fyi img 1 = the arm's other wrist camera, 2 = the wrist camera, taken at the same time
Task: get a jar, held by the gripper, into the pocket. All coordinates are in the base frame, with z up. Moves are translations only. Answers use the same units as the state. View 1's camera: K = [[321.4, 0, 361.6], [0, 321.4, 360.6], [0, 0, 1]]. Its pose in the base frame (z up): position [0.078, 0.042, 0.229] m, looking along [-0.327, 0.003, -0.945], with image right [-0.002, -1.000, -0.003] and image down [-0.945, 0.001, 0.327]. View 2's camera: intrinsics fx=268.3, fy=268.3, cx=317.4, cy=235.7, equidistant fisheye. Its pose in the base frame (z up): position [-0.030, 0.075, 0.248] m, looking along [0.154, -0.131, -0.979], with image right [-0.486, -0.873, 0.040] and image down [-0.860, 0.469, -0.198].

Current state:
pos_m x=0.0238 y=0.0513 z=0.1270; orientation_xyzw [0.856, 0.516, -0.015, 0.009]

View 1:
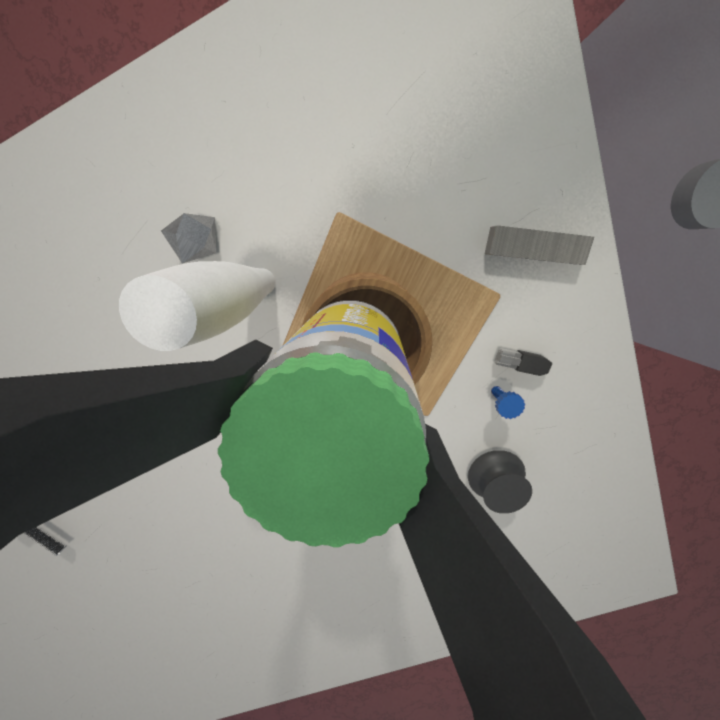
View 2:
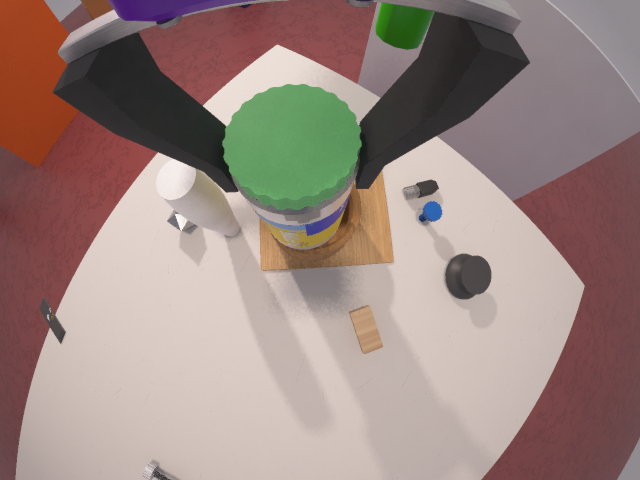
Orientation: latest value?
[0.856, 0.516, -0.015, 0.009]
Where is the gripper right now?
x=0.0238 y=0.0513 z=0.1270
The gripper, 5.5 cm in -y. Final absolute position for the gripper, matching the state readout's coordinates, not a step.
x=0.0238 y=-0.0037 z=0.1270
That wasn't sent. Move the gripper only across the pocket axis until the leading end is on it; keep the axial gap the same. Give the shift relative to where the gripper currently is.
x=0.0022 y=-0.0089 z=0.0000
